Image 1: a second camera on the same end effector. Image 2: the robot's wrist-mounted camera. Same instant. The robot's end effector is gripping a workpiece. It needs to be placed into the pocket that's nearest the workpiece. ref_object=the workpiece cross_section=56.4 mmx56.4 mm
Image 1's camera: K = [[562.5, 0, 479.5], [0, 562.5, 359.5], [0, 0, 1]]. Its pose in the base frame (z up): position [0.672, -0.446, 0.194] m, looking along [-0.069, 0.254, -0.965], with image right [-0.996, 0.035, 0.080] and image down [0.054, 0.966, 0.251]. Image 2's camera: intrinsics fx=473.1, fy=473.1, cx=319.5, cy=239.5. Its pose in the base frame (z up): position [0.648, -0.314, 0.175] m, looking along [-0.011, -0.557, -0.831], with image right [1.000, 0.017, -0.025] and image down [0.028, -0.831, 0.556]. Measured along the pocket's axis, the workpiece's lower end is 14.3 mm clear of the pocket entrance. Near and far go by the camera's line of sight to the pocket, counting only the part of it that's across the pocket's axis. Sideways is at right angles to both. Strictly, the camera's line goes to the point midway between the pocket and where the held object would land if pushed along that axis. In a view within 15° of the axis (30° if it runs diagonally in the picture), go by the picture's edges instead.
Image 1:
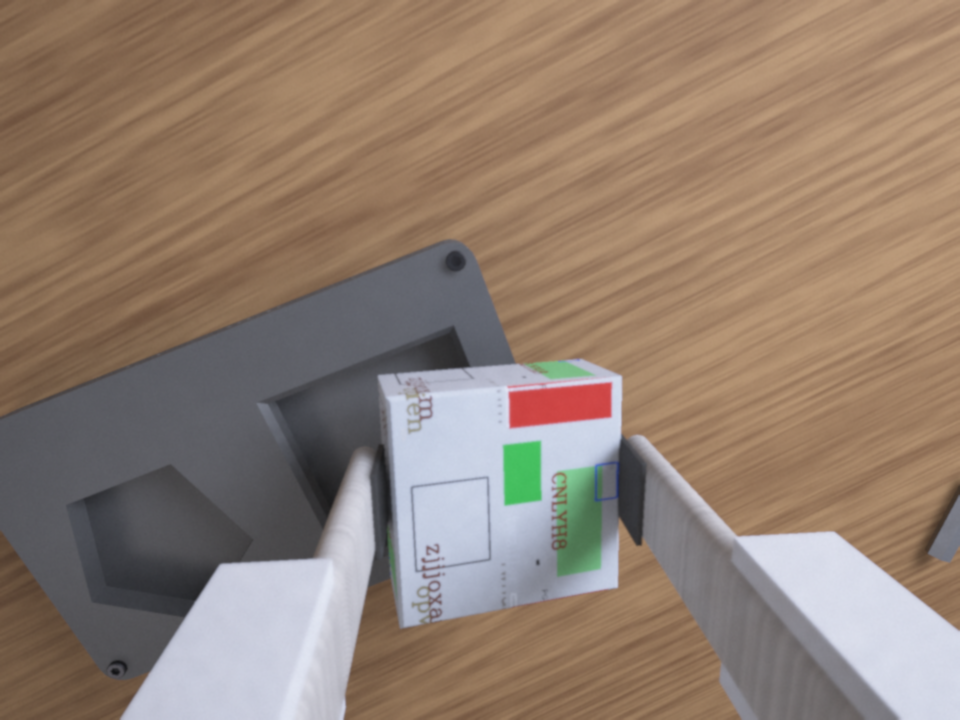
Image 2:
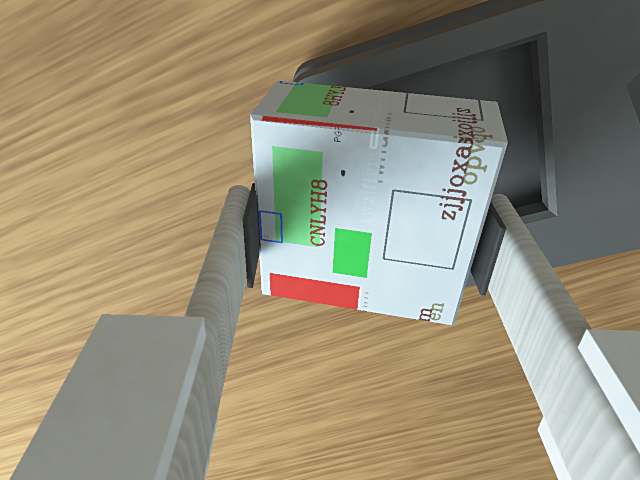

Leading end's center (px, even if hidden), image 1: (485, 465)
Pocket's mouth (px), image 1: (396, 454)
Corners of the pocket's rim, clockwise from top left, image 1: (265, 406), (449, 333), (517, 499), (348, 564)
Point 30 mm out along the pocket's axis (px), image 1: (389, 504)
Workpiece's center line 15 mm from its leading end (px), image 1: (501, 486)
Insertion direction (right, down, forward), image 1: [-0.08, -0.25, 0.96]
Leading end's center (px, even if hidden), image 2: (373, 184)
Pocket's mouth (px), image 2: (452, 161)
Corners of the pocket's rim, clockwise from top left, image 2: (339, 103), (539, 40), (550, 212), (385, 253)
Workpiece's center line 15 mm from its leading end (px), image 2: (367, 211)
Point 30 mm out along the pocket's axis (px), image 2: (475, 208)
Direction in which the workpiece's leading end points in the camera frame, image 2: [0.20, -0.59, 0.78]
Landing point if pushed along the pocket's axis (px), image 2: (370, 163)
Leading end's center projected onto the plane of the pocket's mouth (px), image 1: (481, 444)

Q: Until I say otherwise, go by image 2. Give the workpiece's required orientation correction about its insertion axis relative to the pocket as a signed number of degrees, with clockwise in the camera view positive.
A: -19.9°

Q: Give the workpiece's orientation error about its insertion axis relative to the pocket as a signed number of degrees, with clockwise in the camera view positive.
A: 19.9°

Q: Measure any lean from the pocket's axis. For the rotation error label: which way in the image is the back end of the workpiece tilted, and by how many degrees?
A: Left, 10.5°

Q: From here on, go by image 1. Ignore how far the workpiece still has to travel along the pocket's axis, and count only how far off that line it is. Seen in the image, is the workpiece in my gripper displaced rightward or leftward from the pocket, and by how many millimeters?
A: Rightward, 25.7 mm

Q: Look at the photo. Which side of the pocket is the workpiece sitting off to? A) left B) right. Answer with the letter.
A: B
